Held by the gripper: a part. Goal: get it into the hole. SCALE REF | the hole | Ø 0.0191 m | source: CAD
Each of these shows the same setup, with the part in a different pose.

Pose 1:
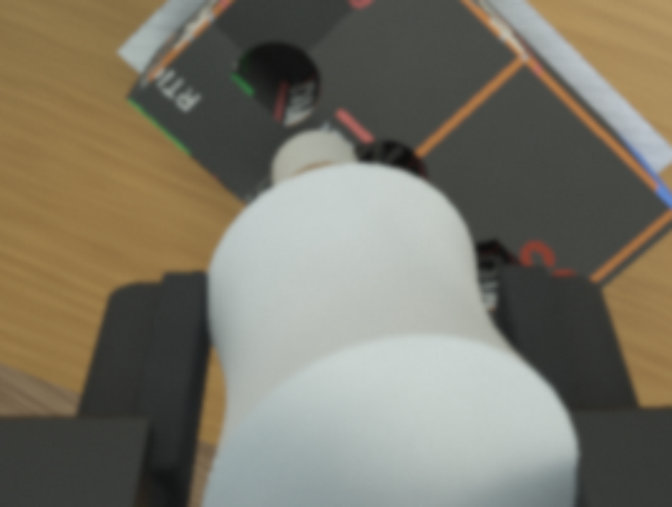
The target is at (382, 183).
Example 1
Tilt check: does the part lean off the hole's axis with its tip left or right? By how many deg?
Left, 9°
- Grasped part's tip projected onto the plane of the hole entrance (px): (312, 157)

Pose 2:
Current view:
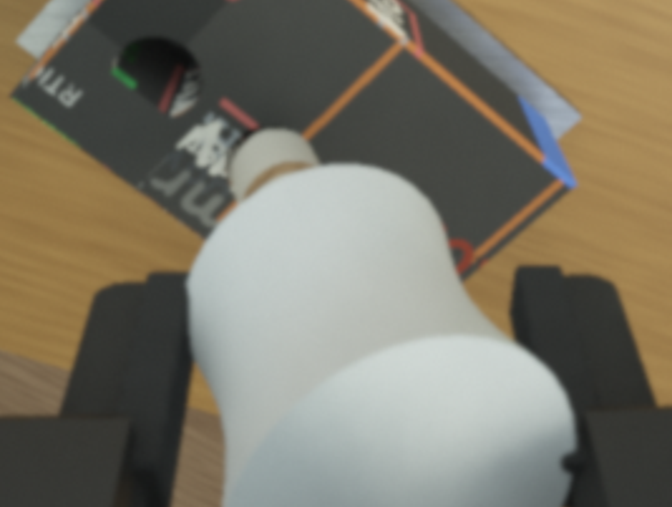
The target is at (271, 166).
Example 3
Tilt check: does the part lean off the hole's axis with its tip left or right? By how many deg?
Left, 16°
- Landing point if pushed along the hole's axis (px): (270, 147)

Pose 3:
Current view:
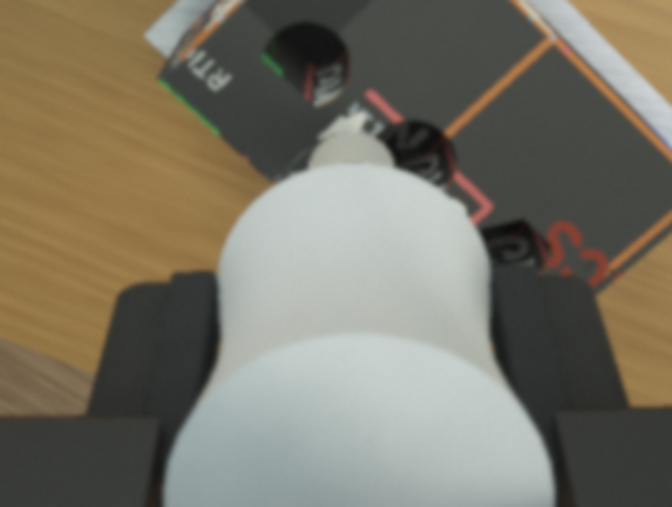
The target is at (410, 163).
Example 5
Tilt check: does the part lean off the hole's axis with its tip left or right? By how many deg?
0°
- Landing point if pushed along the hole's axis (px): (351, 155)

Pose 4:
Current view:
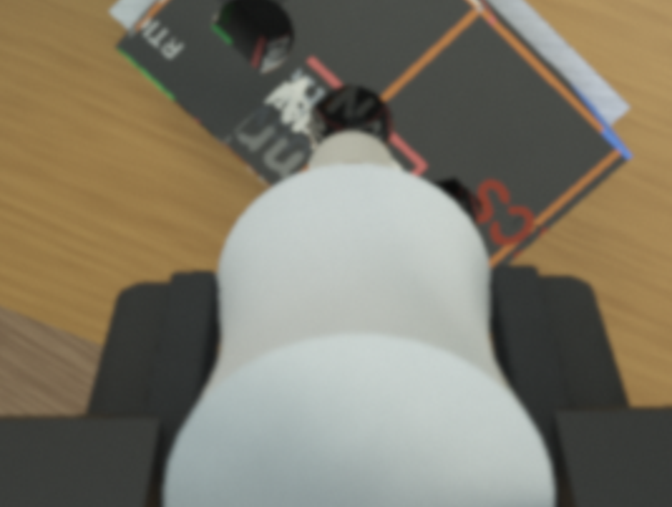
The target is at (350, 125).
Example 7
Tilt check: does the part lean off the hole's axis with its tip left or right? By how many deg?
0°
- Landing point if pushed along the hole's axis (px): (350, 125)

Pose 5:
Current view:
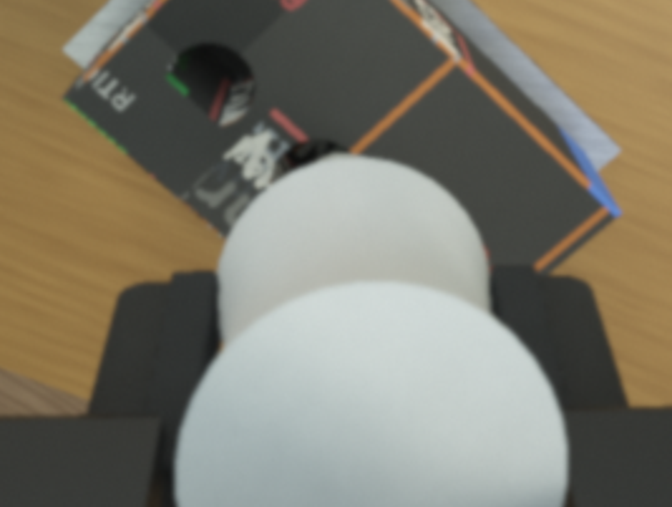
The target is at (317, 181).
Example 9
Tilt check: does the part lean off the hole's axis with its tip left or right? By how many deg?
Left, 2°
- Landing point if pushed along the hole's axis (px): (342, 179)

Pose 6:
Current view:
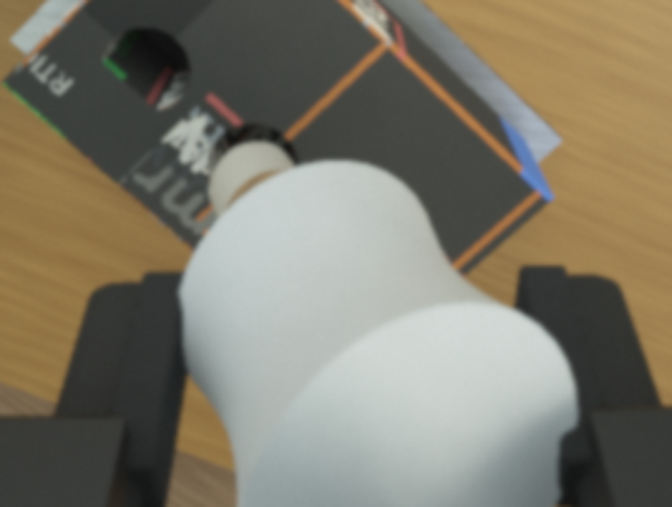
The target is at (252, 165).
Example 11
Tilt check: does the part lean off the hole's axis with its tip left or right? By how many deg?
Left, 21°
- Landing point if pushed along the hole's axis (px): (251, 154)

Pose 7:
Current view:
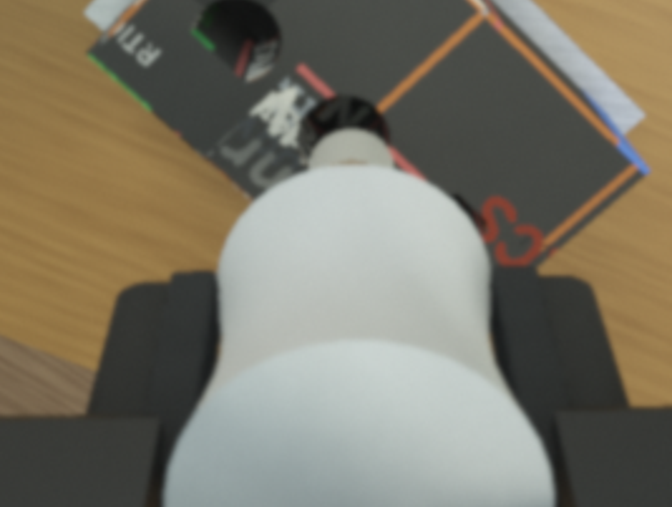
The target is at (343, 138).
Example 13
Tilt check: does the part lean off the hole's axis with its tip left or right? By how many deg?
0°
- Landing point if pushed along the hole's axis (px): (350, 152)

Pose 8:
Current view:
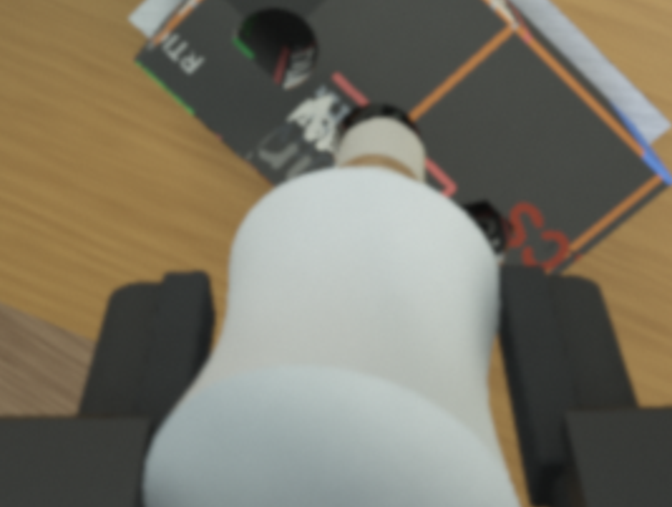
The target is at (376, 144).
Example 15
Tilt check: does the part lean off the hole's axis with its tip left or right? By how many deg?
Right, 5°
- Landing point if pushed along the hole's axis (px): (382, 125)
